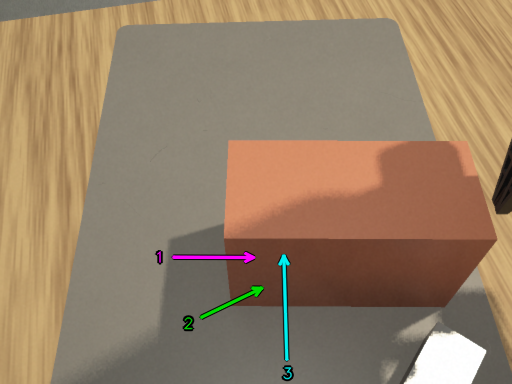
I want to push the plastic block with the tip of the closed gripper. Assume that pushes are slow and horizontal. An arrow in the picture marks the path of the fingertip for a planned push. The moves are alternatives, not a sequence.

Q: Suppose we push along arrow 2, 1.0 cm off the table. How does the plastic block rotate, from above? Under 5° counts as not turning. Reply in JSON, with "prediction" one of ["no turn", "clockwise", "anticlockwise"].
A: {"prediction": "no turn"}

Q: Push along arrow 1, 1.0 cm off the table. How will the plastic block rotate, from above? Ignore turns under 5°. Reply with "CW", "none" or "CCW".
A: none
